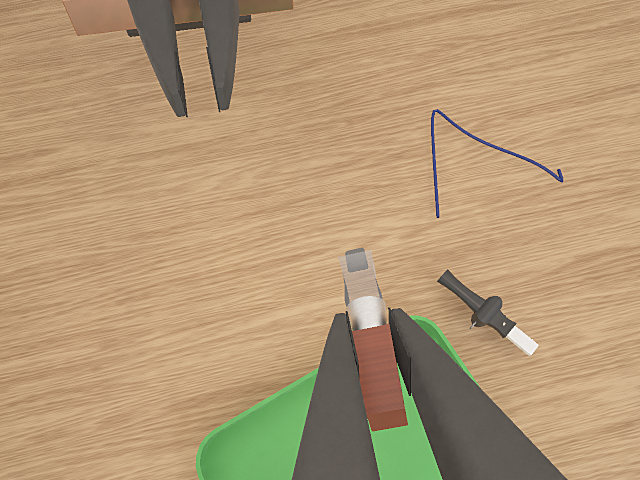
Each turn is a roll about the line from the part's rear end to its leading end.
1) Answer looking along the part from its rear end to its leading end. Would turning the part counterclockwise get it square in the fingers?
No

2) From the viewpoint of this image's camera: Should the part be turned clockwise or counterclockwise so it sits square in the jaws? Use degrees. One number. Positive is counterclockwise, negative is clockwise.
-10
